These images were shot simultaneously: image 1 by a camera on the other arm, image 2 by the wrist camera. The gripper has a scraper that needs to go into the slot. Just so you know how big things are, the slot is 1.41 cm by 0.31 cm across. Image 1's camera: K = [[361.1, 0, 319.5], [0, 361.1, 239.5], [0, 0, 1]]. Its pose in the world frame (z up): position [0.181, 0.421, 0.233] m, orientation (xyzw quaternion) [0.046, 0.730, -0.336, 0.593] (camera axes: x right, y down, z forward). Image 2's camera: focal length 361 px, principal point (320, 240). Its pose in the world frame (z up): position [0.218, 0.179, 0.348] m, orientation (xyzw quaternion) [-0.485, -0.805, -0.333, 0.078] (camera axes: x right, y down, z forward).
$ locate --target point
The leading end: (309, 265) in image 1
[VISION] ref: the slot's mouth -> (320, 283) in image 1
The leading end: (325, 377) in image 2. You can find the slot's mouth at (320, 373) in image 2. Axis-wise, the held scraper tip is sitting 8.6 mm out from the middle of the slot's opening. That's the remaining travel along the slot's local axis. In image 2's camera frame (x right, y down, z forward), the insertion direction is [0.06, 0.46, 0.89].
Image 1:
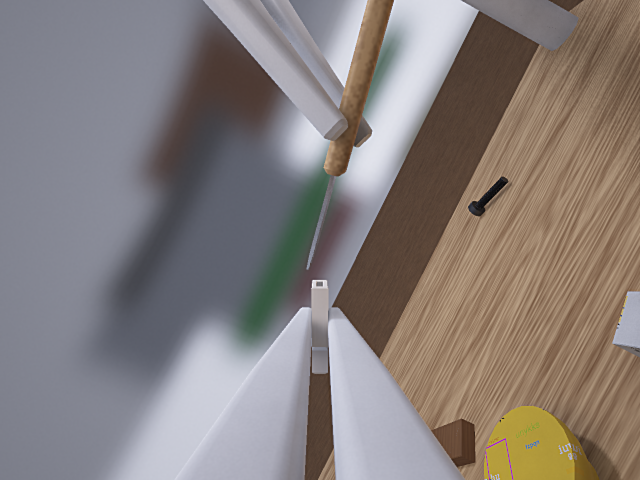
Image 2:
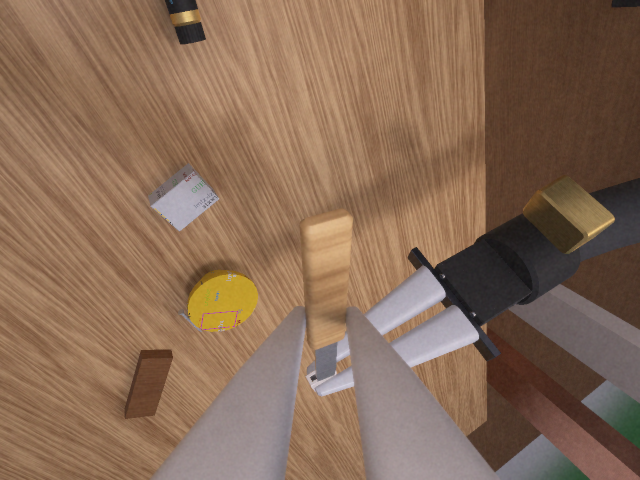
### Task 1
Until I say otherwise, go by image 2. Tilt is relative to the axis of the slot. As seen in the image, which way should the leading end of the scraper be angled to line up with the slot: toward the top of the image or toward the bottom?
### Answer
top
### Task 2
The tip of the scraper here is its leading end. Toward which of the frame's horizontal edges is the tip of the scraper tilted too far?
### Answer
Toward the bottom edge
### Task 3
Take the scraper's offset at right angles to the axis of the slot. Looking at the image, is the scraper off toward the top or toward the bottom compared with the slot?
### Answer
It's off toward the bottom of the image.
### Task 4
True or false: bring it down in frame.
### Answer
False
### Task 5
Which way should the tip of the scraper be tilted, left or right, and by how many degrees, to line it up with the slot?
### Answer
Right, 3 degrees
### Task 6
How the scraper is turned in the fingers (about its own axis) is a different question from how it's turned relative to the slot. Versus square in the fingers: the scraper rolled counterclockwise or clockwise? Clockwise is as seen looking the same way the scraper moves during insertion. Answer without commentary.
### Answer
Counterclockwise
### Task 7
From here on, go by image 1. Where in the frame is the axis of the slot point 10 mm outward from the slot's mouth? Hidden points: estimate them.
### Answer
(320, 262)
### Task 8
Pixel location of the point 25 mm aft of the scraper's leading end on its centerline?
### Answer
(323, 214)
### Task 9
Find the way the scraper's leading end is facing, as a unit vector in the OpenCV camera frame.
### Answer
[-0.26, 0.93, 0.27]
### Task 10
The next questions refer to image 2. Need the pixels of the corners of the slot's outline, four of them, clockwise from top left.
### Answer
(309, 377), (329, 365), (331, 369), (312, 381)
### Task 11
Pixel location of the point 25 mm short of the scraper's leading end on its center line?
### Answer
(325, 357)
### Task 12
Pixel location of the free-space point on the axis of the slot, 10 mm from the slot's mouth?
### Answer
(319, 371)
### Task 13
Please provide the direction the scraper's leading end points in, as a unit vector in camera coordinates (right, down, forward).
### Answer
[0.01, 0.72, 0.69]
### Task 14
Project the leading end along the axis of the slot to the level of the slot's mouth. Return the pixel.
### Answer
(326, 379)
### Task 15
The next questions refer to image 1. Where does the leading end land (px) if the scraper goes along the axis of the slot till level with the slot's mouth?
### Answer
(309, 284)
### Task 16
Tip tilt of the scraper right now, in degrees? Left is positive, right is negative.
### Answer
+15°
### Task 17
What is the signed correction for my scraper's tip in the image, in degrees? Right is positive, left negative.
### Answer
15°
